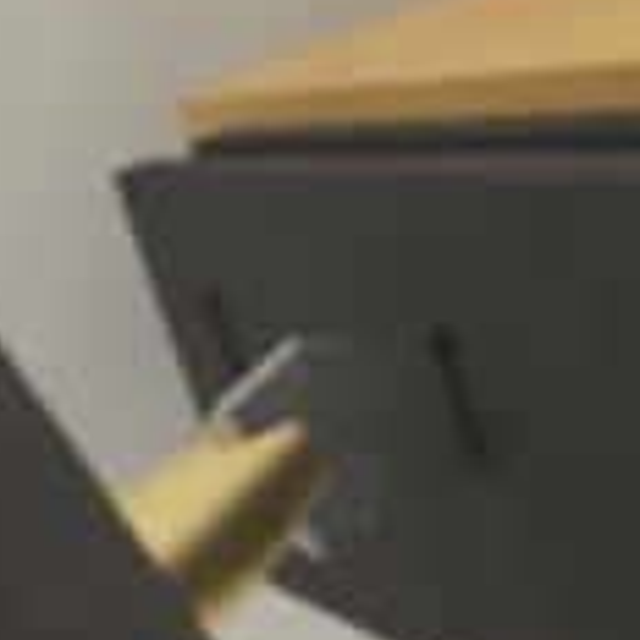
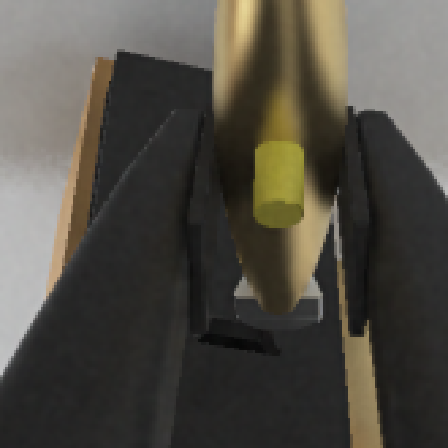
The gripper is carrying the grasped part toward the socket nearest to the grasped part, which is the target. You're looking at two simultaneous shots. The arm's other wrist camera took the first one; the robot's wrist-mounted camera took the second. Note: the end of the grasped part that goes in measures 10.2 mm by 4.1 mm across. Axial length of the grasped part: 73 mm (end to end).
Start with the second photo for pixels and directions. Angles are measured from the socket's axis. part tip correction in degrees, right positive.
-11.0
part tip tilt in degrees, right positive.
11.0
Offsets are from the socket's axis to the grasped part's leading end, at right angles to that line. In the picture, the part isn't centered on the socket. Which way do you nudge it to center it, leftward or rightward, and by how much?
Leftward, 4 mm
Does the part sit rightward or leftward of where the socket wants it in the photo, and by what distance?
Rightward, 4 mm
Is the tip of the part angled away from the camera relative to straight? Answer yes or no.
yes
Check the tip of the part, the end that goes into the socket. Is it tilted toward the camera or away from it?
Away from it
